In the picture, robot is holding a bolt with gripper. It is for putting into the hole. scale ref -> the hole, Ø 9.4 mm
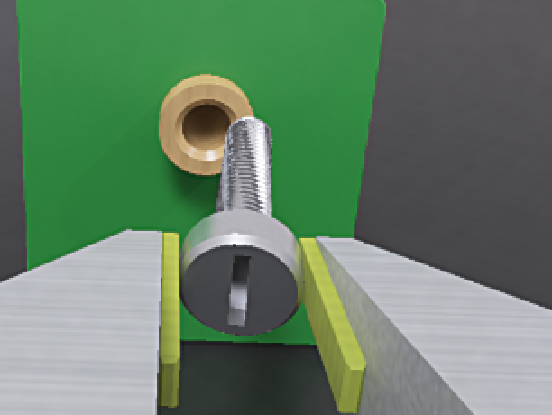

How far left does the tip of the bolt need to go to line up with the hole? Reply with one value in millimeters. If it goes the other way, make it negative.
7.0
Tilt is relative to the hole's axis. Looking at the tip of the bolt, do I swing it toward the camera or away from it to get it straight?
Away
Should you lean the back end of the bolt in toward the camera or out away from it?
toward
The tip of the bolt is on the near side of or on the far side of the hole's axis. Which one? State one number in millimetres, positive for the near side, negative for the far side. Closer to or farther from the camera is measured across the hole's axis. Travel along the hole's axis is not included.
0.0
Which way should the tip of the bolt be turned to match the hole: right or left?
Left
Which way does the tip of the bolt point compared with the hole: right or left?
Right
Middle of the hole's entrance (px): (207, 130)
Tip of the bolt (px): (248, 136)
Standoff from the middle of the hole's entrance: 8.0 mm
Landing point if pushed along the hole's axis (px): (244, 121)
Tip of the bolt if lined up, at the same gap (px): (209, 145)
